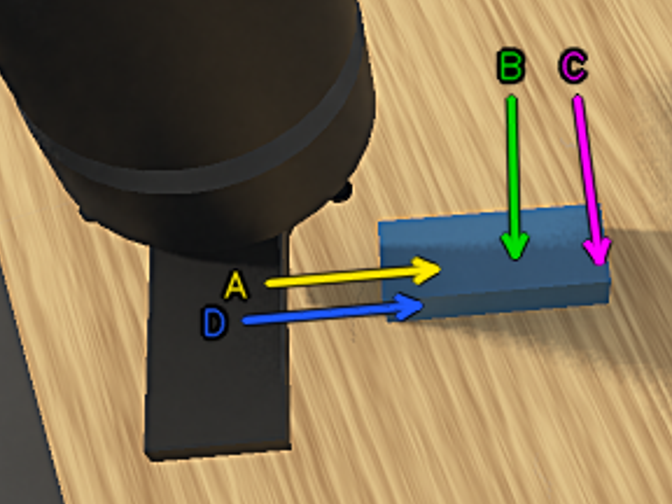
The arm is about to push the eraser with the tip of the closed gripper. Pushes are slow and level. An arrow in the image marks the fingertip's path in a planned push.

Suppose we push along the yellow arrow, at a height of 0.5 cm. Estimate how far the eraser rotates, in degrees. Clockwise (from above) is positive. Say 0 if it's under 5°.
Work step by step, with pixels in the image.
The push goes from (269, 283) to (435, 269).
In the image, it goes mostly right.
The center of mass is at (493, 262).
The push's line passes through the center of mass.
Pushing right, through the center of mass, slides it with almost no turn.
Answer: 0
